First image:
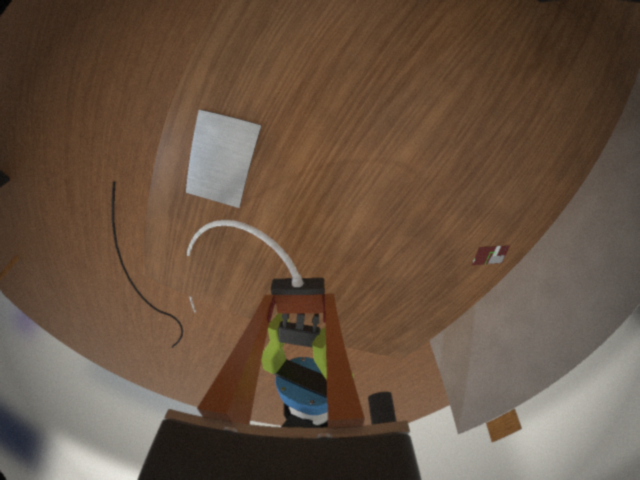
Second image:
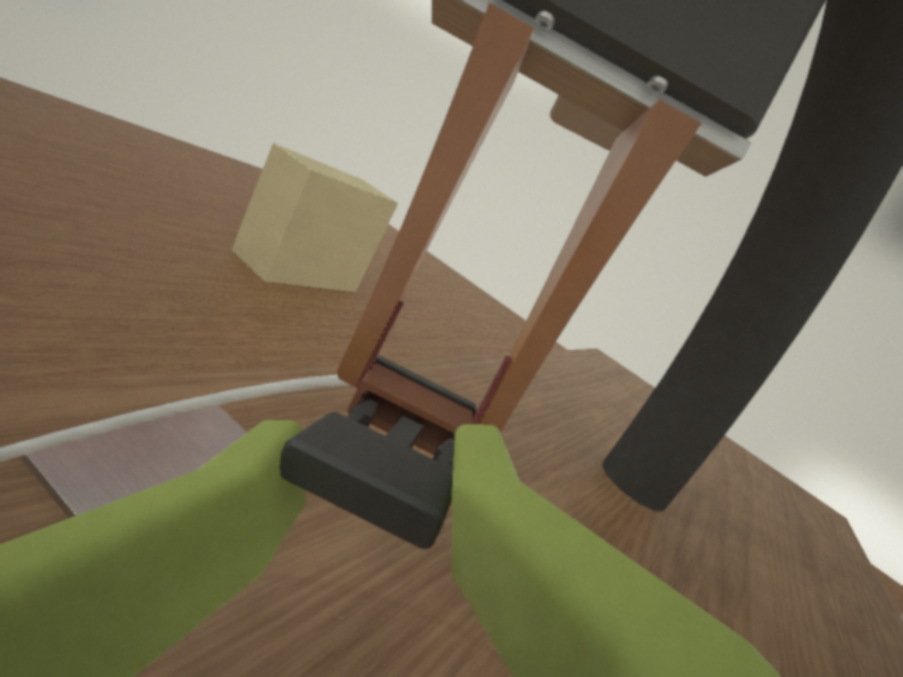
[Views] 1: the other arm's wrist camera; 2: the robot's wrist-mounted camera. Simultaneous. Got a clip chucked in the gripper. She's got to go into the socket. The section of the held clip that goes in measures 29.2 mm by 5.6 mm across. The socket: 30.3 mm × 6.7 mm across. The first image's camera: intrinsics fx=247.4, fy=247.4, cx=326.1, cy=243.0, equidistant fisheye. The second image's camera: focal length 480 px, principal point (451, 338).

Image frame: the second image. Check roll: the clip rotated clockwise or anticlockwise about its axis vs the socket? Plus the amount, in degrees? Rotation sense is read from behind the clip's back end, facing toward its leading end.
Anticlockwise, 4 deg
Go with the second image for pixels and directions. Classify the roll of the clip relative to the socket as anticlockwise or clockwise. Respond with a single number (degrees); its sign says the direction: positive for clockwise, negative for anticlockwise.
-4
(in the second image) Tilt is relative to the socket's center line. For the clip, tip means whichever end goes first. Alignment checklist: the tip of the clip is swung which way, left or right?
right
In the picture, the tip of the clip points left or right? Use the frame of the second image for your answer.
right
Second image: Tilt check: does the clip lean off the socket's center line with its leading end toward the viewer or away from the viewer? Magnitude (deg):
Away, 1 deg
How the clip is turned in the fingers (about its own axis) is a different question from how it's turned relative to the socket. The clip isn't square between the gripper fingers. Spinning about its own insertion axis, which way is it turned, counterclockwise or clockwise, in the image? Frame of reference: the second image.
clockwise
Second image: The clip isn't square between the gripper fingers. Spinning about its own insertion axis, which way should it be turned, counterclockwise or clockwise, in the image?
counterclockwise
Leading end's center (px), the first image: (301, 311)
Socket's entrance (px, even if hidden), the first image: (300, 308)
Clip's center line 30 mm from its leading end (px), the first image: (298, 336)
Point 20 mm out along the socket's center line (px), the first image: (302, 326)
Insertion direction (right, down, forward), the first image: [-0.02, -0.87, -0.49]
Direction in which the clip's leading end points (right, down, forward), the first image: [0.14, -0.86, -0.50]
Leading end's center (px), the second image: (409, 429)
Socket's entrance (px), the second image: (410, 424)
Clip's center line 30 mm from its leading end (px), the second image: (371, 477)
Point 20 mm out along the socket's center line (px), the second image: (400, 456)
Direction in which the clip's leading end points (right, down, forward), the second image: [0.17, -0.13, 0.98]
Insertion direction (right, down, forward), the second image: [0.02, -0.19, 0.98]
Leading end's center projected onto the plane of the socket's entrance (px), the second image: (410, 425)
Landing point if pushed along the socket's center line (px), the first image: (300, 308)
